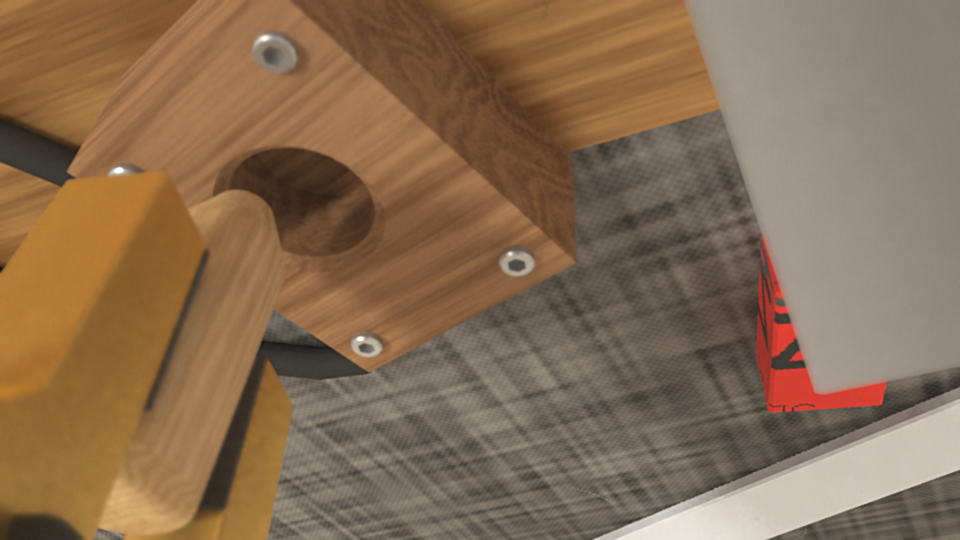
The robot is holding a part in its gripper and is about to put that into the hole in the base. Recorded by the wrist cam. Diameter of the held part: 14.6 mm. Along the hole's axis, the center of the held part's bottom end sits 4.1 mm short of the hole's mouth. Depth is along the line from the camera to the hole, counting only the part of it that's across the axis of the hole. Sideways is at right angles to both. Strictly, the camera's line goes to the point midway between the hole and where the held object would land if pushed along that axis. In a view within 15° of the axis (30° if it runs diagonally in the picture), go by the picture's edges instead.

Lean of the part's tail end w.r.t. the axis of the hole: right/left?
left

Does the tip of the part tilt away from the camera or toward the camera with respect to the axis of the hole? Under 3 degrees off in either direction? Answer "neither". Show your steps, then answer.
If it were straight, the part would be seen about 46° from end-on
It's seen about 41° from end-on
Its tail end leans 46 - 41 = 5° toward the camera, so its tip points away from the camera
Answer: away

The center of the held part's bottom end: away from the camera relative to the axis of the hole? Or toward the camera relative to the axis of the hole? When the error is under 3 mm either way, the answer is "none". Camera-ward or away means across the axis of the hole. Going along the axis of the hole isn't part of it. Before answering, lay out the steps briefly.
Tip at (243, 215), hole at (299, 213)
Gap along the axis ≈ 4.1 mm
Pushed straight in, it lands at (251, 192)
Its miss has a component of 5.1 px toward the camera
Scale that way ≈ 5.67 px/mm
Offset = 5.1 / 5.67 = 0.9 mm
Answer: none
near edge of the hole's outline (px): (318, 161)
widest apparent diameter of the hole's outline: 151 px
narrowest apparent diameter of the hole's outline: 104 px
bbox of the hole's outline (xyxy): [225, 155, 372, 264]
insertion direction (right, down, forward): [0.05, -0.72, 0.69]
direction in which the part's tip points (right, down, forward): [0.08, -0.64, 0.76]
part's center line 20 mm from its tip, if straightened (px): (197, 345)
